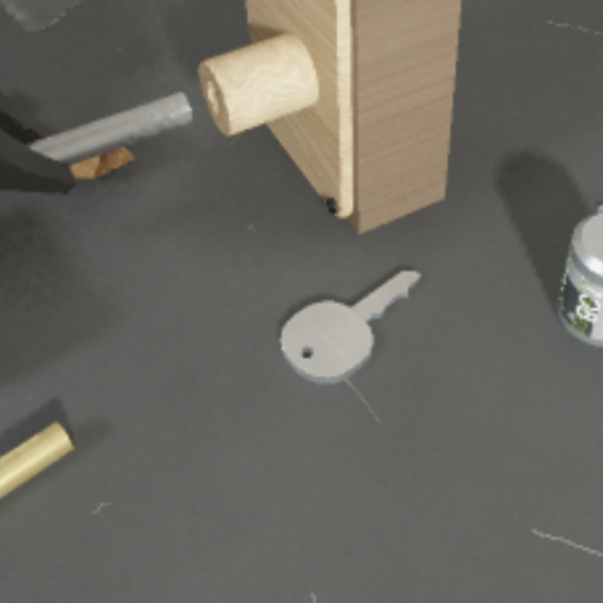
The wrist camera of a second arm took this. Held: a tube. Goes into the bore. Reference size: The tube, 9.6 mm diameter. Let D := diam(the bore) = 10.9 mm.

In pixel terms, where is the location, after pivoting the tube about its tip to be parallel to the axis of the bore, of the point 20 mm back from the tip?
(121, 130)
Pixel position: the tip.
(186, 107)
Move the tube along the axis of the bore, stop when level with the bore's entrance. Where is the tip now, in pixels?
(211, 98)
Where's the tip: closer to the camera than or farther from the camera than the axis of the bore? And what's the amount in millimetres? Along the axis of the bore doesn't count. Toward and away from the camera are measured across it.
Unclear from this view: somewhere between 9.0 mm closer and 5.0 mm farther. A closer look or another angle would help.
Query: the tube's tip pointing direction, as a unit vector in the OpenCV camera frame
[0.88, -0.34, 0.32]
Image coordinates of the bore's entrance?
(214, 99)
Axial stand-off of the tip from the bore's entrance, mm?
8.2 mm
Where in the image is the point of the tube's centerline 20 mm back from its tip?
(121, 130)
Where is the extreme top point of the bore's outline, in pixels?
(208, 81)
